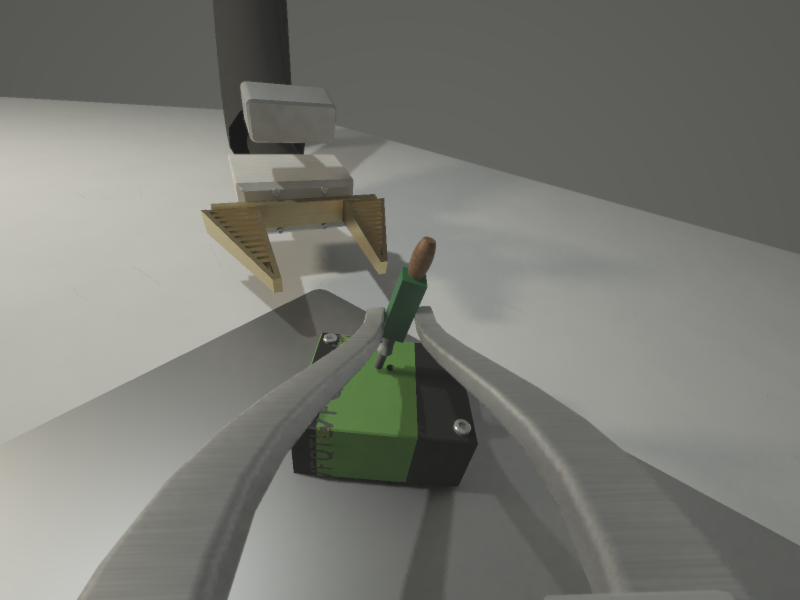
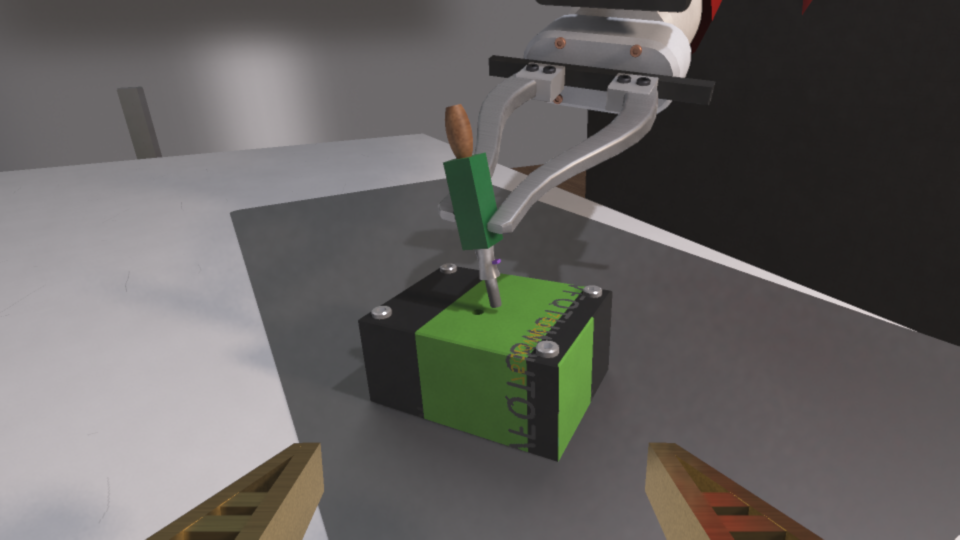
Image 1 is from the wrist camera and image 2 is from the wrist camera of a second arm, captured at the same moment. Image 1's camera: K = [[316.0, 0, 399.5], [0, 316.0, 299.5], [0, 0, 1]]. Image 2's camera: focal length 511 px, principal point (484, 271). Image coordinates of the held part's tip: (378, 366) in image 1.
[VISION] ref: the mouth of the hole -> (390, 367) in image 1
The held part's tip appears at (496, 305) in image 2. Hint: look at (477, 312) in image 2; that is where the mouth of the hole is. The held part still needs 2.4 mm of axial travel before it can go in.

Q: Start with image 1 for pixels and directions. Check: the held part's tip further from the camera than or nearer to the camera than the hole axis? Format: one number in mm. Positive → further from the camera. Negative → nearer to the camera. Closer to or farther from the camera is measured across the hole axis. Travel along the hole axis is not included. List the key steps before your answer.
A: Image 1: tip at (378, 366), hole at (390, 367)
Image 2: tip at (496, 305), hole at (477, 312)
Let g be the gap along the axis, d the offset away from image 1's camera, and s the offset to the right in image 1
s ≈ -5.5 mm
In image 1 it looks -0.2 mm out along the axis: 0.7 g + 0.72 d + 0.02 s = -0.2
In image 2 it looks 1.8 mm out along the axis: 0.89 g - 0.37 d + 0.24 s = 1.8
Solving: g = 2.5 mm, d = -2.5 mm
Answer: -2.5
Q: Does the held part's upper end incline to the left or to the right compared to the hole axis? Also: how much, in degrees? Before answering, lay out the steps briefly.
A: Tip at (378, 366)
50 mm back along its center line: (417, 270)
If it were straight, that would be at (391, 264)
The difference has a component of 25.9 px to the right
At about 2.86 px/mm, that's 25.9 / 2.86 = 9.1 mm
Its upper end leans asin(9.1 / 50) = 10° that way, so its tip points to the left
Answer: 10° right
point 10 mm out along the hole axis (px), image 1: (393, 351)
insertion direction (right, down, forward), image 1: [-0.13, 0.82, 0.55]
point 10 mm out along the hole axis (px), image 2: (476, 283)
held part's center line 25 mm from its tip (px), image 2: (480, 230)
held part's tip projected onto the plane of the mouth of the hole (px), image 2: (496, 312)
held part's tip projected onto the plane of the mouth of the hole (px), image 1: (377, 370)
